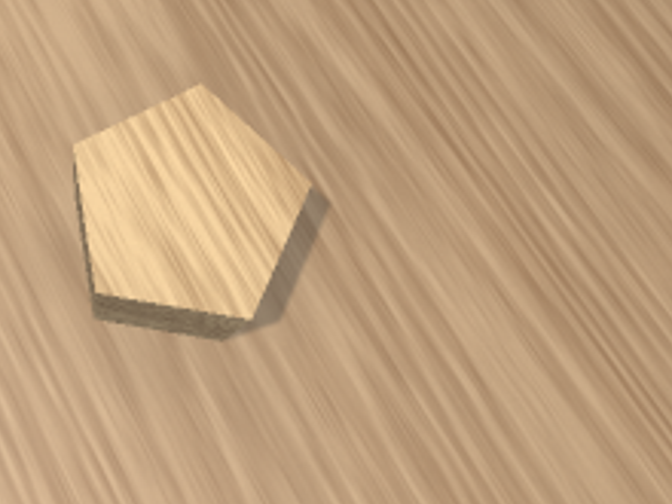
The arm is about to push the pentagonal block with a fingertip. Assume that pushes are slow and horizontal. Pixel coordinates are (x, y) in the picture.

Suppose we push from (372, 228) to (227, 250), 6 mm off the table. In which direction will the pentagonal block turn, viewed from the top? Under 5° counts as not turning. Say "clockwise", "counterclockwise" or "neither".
neither
